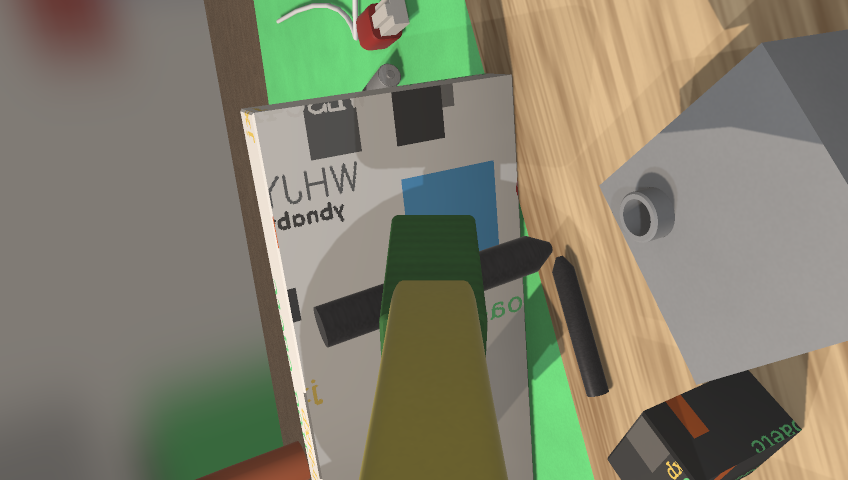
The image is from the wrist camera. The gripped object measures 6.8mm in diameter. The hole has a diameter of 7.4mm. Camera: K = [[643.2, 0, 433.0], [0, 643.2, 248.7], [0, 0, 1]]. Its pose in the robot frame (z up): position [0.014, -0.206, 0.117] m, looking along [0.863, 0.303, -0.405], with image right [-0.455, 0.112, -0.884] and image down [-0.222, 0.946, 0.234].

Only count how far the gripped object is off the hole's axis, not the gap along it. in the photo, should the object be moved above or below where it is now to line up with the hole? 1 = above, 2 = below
1
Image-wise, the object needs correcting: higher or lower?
Higher
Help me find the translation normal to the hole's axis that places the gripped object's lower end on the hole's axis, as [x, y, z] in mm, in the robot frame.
[0.4, -0.7, 0.0]
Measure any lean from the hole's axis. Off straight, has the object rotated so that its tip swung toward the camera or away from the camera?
Toward the camera
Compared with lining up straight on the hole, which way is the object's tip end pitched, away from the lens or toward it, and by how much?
Toward the lens, 5.1°
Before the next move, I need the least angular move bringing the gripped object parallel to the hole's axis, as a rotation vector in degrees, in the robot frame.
[5, -4, 0]
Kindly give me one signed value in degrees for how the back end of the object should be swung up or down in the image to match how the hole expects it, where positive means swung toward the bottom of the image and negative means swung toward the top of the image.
-2.9°
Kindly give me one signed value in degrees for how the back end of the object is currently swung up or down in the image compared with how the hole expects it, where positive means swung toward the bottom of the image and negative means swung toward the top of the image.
+2.9°
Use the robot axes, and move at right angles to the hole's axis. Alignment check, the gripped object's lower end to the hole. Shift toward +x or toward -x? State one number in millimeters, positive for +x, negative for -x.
0
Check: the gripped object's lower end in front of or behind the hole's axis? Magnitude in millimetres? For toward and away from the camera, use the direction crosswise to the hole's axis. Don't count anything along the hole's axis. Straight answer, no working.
0 mm
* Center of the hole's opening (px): [636, 217]
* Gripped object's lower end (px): [549, 247]
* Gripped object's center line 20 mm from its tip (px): [450, 281]
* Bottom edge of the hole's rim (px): [642, 236]
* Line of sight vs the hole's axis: 48.5 degrees
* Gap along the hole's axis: 21 mm
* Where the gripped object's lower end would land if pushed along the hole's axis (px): [638, 221]
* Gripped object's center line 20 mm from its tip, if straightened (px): [452, 275]
